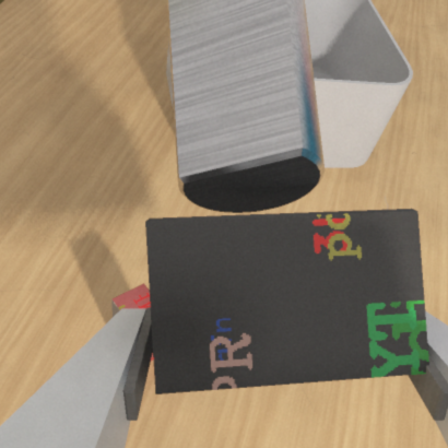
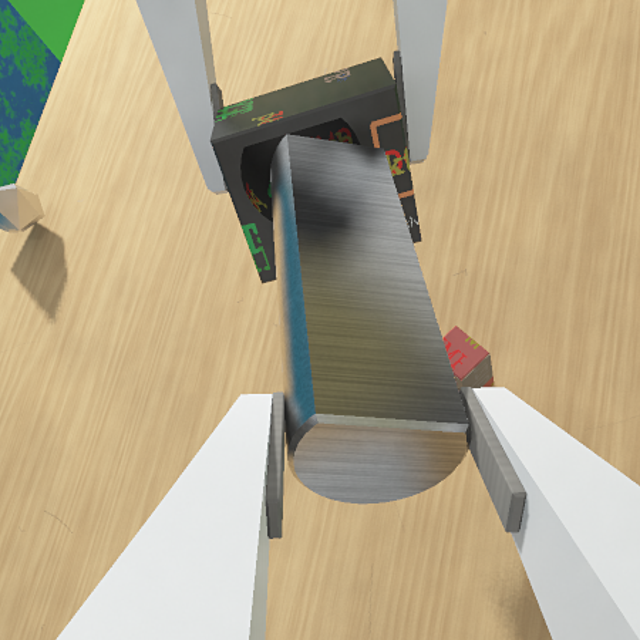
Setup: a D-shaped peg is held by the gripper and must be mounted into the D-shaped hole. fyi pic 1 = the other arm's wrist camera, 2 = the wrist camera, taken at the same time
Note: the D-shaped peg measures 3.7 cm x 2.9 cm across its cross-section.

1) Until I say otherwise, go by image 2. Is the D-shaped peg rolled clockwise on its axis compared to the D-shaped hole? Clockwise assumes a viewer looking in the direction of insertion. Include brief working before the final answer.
Across its tip, its midline runs from (274, 164) to (380, 179)
Matched to the D-shaped hole, that would run from (276, 186) to (381, 156)
So it's rolled about 25° clockwise
Answer: Yes
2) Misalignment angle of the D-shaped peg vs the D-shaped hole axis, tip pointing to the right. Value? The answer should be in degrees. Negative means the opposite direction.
-1
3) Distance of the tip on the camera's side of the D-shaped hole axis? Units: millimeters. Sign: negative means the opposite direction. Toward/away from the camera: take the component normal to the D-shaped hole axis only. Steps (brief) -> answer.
Image 2: tip at (328, 171), D-shaped hole at (302, 170)
Image 1: tip at (251, 185), D-shaped hole at (285, 228)
Let g be the gap along the axis, d the offset away from image 2's camera, and s the offset to the right in image 2
s ≈ 8.3 mm
In image 2 it looks 1.0 mm out along the axis: 0.34 g + 0.94 d - 0.05 s = 1.0
In image 1 it looks 11.3 mm out along the axis: 0.98 g - 0.19 d + 0.02 s = 11.3
Solving: g = 10.9 mm, d = -2.4 mm
Answer: 2.4
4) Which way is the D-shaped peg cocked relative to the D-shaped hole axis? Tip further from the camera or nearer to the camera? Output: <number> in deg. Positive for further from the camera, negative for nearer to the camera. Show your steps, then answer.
If it were straight, the D-shaped peg would be seen about 20° from end-on
It's seen about 29° from end-on
Its tail end leans 29 - 20 = 9° further from the camera, so its tip points nearer to the camera
Answer: -9
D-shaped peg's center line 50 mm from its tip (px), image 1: (235, 14)
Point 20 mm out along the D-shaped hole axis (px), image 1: (280, 151)
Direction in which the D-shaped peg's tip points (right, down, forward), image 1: [0.07, 0.98, -0.18]
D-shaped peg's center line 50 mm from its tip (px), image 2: (345, 267)
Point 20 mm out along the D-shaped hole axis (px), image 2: (304, 194)
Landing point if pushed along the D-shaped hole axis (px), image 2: (326, 160)
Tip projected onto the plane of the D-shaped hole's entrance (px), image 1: (254, 228)
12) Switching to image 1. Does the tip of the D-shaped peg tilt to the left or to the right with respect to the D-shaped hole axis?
Right
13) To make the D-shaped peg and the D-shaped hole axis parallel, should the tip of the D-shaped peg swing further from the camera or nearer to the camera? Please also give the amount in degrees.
Further, 9°
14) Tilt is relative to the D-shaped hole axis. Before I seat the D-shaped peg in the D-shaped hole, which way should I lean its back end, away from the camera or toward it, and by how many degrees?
Toward the camera, by 9 degrees.
